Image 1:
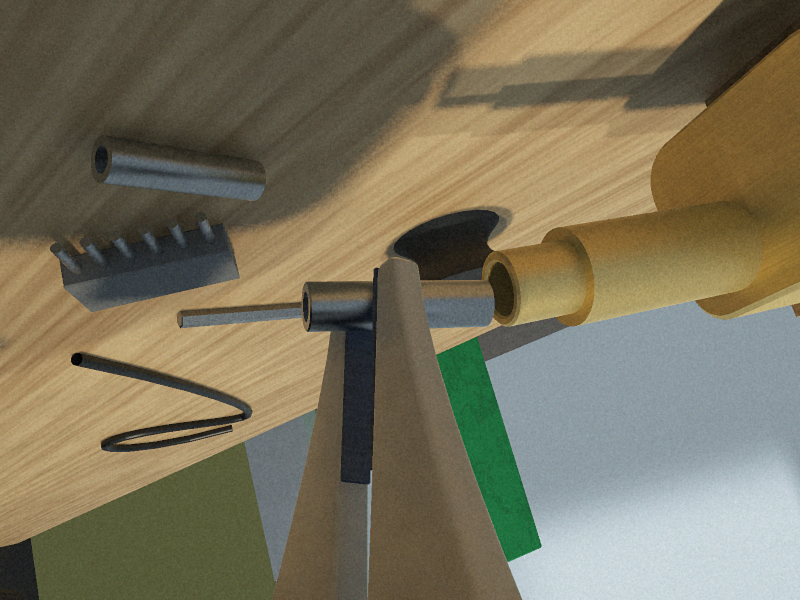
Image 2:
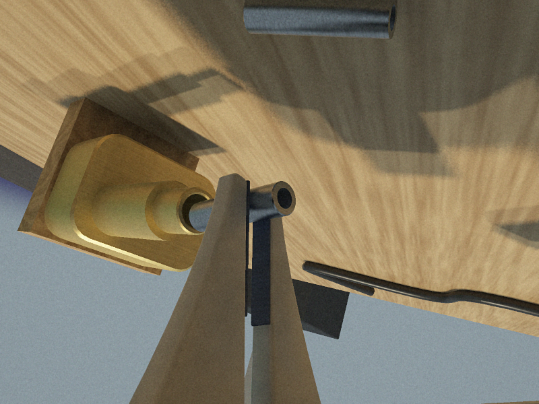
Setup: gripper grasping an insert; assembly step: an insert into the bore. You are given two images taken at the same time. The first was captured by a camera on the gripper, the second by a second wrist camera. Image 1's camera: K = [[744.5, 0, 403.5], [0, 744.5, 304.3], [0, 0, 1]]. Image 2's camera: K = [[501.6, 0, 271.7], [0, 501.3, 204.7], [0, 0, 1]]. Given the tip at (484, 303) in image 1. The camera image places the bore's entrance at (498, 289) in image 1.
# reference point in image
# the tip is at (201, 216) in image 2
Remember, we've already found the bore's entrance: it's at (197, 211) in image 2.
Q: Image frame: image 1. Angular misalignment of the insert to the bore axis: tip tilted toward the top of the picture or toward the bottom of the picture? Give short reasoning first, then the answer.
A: Tip at (484, 303)
20 mm back along its center line: (352, 305)
If it were straight, that would be at (355, 328)
The difference has a component of 22.7 px toward the top of the picture
At about 7.24 px/mm, that's 22.7 / 7.24 = 3.1 mm
Its back end leans asin(3.1 / 20) = 9° that way, so its tip points toward the bottom of the picture
Answer: Down
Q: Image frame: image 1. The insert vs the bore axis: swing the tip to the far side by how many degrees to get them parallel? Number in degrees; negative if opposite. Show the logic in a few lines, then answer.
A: If it were straight, the insert would be seen about 64° from end-on
It's seen about 66° from end-on
Its back end leans 66 - 64 = 2° to the far side, so its tip points to the near side
Answer: +2
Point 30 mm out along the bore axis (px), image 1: (302, 326)
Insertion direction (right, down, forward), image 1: [0.92, -0.17, 0.34]
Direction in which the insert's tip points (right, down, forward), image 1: [0.95, -0.02, 0.31]
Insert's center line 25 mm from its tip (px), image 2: (279, 199)
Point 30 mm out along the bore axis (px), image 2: (285, 211)
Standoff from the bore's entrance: 2.7 mm
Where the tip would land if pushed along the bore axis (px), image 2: (194, 216)
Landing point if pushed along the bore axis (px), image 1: (500, 300)
